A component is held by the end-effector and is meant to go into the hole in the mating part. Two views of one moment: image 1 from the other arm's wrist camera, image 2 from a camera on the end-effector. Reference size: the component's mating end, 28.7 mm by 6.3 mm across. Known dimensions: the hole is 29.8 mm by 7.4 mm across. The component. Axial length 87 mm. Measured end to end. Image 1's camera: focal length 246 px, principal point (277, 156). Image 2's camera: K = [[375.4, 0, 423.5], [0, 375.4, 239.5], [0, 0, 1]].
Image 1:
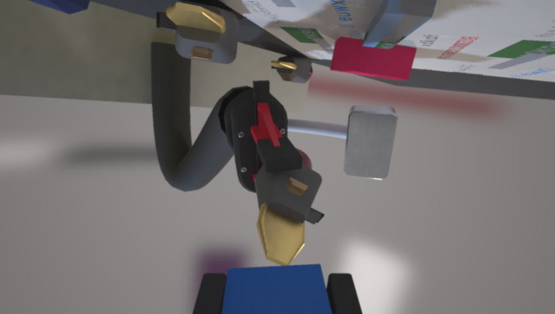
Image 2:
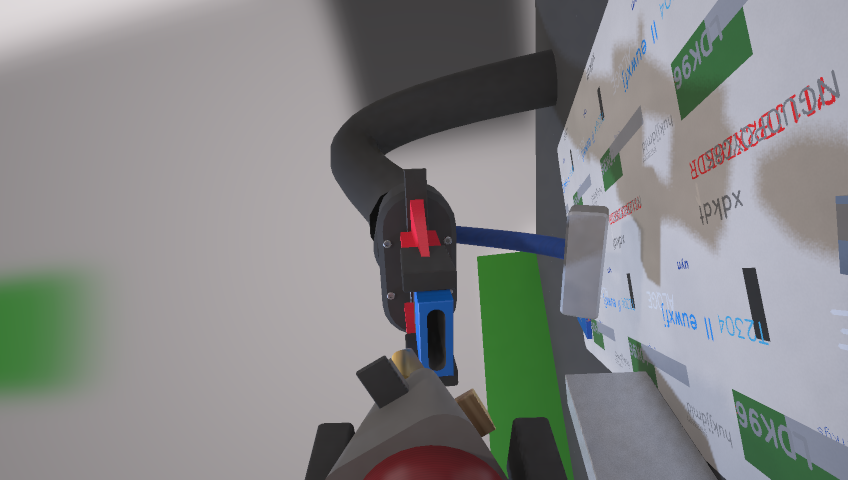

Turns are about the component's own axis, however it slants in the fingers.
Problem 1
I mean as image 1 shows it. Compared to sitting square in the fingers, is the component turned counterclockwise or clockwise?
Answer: clockwise

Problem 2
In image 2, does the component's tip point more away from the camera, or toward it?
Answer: away

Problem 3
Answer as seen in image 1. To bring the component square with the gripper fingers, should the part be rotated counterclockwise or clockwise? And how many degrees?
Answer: counterclockwise, 28°

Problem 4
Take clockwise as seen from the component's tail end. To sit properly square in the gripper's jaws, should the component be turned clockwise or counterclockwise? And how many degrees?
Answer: clockwise, 28°
